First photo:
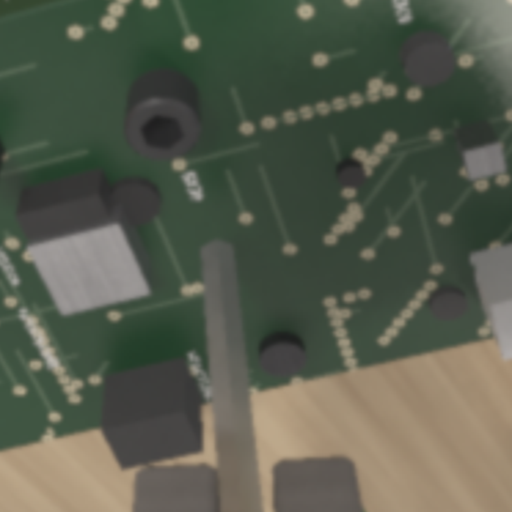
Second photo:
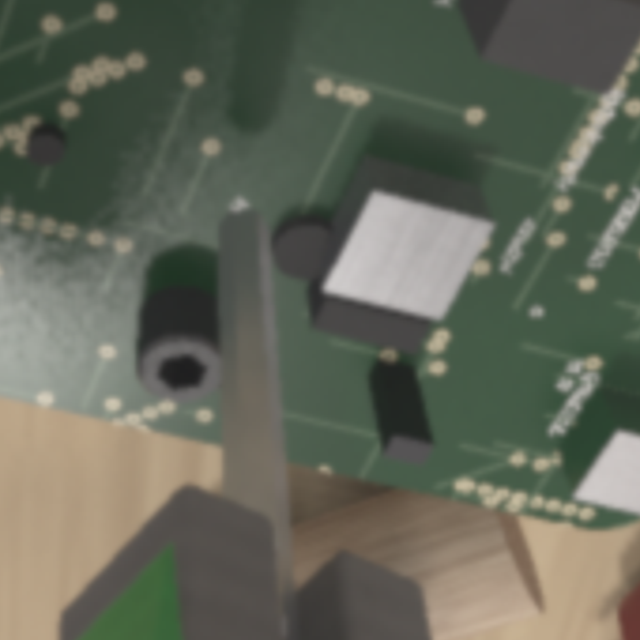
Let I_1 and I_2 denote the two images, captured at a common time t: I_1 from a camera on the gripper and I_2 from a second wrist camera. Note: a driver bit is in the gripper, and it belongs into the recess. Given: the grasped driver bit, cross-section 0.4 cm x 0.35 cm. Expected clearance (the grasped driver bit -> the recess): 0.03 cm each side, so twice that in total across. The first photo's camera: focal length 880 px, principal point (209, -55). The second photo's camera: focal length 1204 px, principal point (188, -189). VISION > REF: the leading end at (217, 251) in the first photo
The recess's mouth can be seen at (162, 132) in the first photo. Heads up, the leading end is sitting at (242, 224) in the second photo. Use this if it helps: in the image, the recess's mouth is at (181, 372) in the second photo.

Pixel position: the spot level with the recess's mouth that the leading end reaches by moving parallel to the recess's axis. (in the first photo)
(217, 250)

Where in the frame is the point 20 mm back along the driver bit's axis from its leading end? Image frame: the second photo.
(252, 439)

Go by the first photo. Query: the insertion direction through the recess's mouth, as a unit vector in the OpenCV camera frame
[-0.02, -0.42, 0.91]

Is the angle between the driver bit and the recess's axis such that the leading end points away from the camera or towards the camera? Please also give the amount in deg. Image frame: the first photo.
0°

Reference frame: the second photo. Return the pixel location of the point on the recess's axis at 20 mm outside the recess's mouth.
(186, 608)

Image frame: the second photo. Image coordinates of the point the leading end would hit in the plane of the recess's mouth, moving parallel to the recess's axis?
(242, 222)

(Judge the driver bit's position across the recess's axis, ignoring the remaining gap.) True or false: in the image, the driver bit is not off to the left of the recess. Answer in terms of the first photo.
True

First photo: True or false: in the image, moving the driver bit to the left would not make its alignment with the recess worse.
True

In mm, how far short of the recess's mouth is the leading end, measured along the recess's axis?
0.2 mm

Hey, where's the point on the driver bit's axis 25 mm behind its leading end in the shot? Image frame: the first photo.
(237, 471)

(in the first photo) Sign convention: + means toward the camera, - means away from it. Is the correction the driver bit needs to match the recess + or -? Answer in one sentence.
The correction is +.

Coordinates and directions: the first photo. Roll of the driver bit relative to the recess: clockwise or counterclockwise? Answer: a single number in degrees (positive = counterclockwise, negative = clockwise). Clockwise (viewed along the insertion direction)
-14

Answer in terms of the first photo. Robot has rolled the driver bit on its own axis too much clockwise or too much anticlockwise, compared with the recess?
clockwise

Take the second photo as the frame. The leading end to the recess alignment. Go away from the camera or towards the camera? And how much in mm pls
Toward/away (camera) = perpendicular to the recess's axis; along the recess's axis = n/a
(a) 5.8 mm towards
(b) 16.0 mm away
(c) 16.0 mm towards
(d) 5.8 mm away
b

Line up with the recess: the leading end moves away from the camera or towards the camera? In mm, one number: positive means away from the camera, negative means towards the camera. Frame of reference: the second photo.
+16.0

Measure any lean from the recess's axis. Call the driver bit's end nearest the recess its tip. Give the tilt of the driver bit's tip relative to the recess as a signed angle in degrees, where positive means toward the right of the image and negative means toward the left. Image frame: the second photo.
+2°
